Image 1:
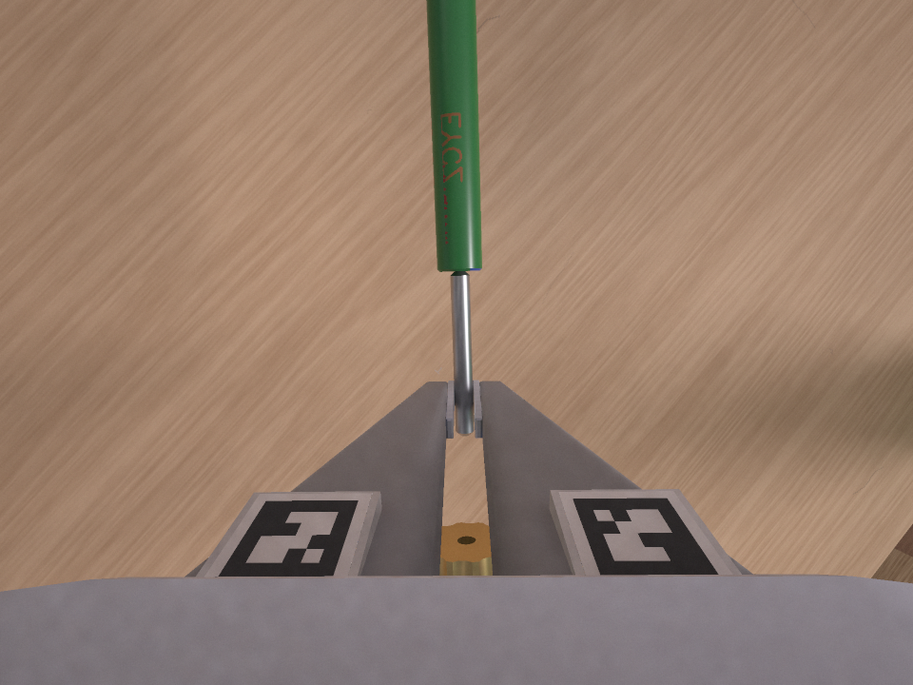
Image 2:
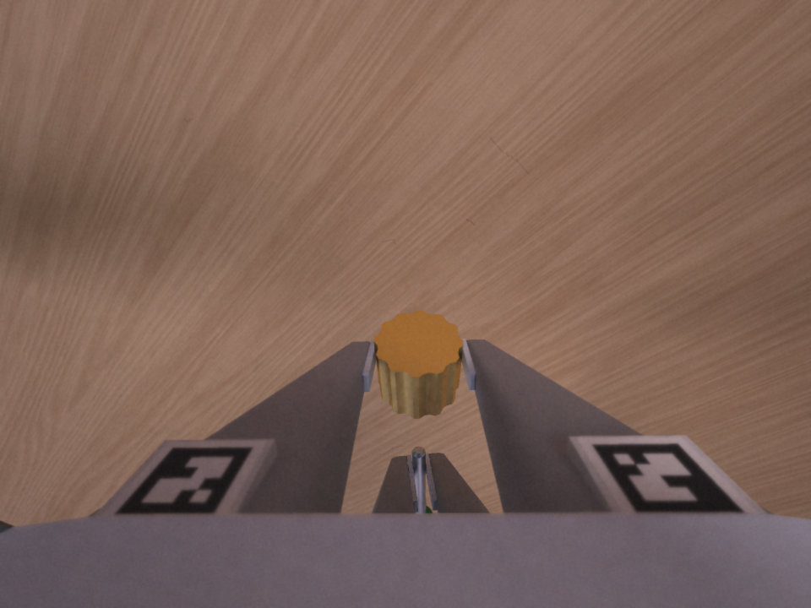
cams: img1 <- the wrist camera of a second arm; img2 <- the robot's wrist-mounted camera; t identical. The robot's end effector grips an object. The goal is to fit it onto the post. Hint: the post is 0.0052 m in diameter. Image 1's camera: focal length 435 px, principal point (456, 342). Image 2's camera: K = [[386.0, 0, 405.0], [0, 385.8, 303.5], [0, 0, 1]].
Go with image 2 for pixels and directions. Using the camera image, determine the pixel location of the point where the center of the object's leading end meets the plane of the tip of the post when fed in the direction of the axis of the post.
(419, 447)

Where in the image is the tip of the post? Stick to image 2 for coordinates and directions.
(418, 450)

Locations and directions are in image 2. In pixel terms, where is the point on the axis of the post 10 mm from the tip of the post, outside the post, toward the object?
(418, 432)

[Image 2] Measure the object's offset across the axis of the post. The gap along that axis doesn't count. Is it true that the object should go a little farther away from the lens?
No

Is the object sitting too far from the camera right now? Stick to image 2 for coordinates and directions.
Yes

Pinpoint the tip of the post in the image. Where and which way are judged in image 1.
(465, 434)

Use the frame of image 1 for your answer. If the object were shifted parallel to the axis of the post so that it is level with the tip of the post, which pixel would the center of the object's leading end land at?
(462, 432)

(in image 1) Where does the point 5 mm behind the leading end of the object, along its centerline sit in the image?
(467, 557)

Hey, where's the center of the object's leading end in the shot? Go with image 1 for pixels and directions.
(466, 540)

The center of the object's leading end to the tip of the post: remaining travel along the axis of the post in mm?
32.8 mm

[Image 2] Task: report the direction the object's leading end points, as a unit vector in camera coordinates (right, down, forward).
[0.03, 0.74, 0.67]

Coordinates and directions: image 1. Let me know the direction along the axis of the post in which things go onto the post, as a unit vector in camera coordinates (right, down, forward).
[-0.03, -0.99, -0.16]

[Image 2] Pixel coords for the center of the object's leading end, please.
(418, 383)

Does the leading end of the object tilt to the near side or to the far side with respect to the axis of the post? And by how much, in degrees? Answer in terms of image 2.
10 degrees to the far side

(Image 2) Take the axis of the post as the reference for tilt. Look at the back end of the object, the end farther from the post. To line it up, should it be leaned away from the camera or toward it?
Away

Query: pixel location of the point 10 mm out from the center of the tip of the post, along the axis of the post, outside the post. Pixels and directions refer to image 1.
(466, 468)

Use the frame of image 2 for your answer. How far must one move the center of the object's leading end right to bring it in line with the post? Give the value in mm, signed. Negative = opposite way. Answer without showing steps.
-0.5
